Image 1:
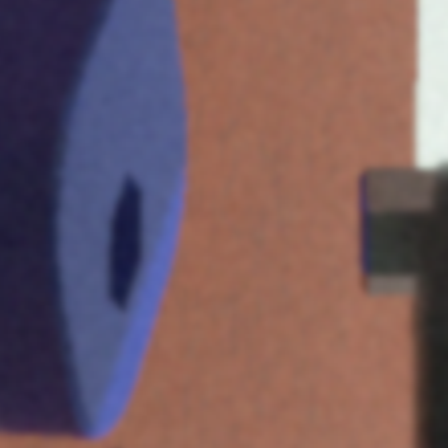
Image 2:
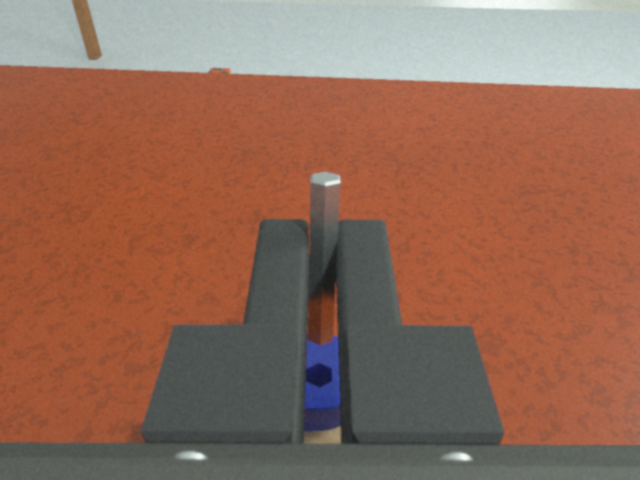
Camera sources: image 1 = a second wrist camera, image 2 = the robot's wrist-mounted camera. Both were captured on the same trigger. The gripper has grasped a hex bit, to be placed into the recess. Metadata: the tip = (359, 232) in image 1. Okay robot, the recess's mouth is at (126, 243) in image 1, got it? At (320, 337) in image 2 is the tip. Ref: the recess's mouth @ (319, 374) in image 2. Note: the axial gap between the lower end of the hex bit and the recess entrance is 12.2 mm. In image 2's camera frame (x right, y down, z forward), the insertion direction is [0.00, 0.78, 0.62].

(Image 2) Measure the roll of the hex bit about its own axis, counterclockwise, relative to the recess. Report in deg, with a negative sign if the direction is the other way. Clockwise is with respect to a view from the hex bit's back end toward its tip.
-3
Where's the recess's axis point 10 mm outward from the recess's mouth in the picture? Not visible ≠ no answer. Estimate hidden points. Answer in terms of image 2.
(319, 350)
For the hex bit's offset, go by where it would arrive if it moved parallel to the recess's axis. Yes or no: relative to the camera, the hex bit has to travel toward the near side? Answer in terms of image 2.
Yes
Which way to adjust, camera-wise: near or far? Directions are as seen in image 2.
Near.
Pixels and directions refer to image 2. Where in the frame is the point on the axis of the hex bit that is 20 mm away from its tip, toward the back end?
(322, 271)
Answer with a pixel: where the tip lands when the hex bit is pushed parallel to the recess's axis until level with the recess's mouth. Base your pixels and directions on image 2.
(320, 367)
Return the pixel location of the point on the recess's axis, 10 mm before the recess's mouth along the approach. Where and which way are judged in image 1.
(311, 255)
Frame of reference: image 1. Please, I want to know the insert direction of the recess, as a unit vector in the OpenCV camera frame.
[-1.00, -0.07, -0.05]
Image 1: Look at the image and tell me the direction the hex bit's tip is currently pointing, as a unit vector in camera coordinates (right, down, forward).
[-0.98, 0.01, -0.19]
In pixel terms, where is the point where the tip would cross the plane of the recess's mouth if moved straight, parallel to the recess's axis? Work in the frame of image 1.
(137, 217)
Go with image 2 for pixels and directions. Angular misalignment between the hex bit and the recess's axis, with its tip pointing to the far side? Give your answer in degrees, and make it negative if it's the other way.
-9
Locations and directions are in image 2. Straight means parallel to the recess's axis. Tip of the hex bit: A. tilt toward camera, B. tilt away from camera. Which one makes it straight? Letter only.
B
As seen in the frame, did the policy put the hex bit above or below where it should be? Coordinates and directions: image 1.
Above
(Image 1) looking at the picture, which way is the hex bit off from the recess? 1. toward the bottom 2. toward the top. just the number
2
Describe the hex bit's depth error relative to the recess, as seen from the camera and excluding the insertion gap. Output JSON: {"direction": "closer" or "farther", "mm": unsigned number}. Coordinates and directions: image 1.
{"direction": "farther", "mm": 2.1}
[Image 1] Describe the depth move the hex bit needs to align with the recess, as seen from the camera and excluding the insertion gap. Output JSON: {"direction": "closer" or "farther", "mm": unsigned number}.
{"direction": "closer", "mm": 2.1}
